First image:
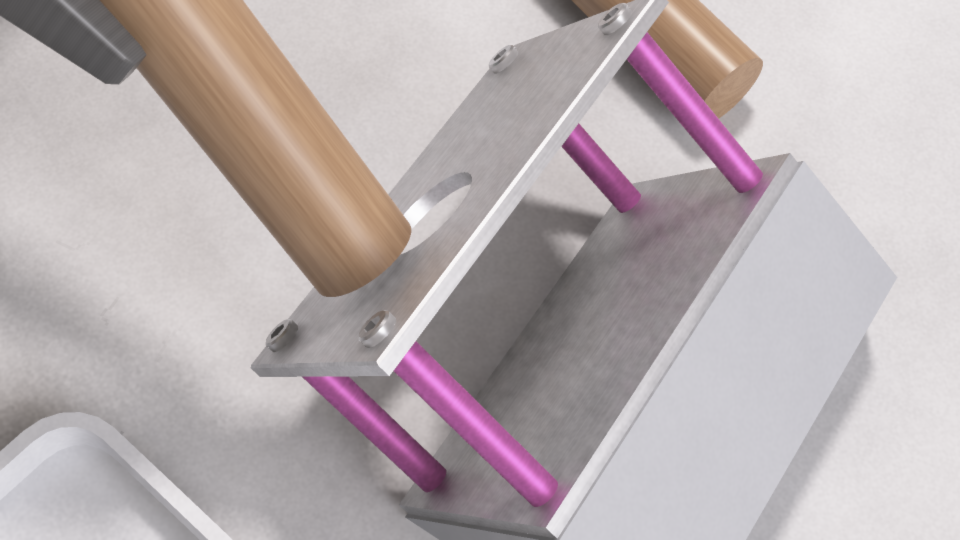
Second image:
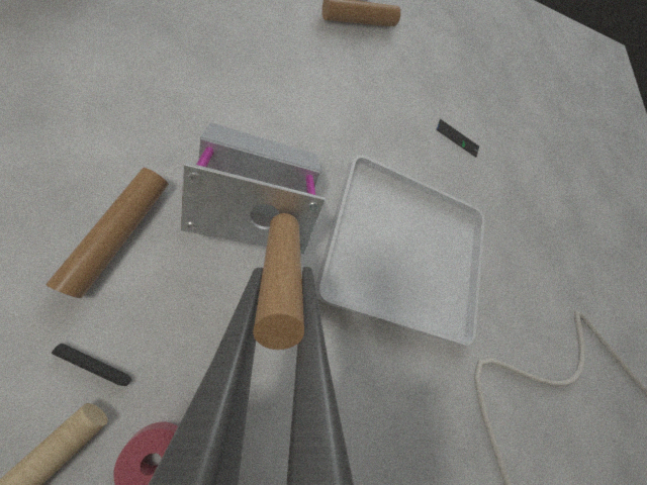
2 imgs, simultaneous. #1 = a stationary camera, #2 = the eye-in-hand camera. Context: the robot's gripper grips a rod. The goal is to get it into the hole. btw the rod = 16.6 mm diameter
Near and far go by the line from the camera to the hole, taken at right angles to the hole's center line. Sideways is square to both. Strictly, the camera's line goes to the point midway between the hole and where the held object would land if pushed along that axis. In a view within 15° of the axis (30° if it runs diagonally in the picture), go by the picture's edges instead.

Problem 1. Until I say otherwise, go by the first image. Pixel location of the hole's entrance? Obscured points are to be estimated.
[427, 213]
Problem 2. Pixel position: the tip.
[363, 257]
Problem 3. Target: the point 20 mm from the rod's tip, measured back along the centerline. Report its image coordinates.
[282, 153]
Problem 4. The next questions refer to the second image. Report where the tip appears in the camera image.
[284, 226]
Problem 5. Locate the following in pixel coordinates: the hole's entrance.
[265, 217]
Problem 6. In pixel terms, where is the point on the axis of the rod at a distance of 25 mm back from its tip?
[283, 249]
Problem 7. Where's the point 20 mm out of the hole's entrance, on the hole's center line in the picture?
[262, 238]
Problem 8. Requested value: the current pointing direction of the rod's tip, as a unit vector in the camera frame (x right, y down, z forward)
[-0.10, -0.49, 0.87]
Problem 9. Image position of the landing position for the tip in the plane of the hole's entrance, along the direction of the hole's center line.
[284, 223]
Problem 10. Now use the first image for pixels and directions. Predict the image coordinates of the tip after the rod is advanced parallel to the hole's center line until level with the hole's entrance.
[378, 271]
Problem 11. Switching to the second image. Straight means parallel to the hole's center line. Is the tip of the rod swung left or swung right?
It's swung right.
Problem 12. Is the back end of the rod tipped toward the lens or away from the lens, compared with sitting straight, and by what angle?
Toward the lens, 9°
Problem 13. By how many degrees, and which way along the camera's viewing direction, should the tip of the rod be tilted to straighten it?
9° toward the camera
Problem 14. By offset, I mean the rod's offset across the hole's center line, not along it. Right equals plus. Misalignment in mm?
11.2 mm
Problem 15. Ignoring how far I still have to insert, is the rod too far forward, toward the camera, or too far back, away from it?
It's too far back.
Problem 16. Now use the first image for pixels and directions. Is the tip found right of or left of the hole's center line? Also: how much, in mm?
11.2 mm left
